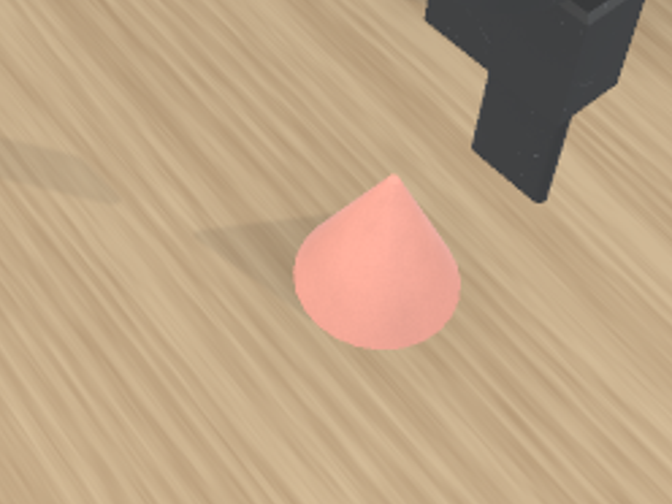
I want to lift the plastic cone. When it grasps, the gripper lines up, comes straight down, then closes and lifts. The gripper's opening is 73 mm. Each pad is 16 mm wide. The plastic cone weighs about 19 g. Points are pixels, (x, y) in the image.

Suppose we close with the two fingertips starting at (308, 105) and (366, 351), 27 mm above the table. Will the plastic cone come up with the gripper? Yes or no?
No
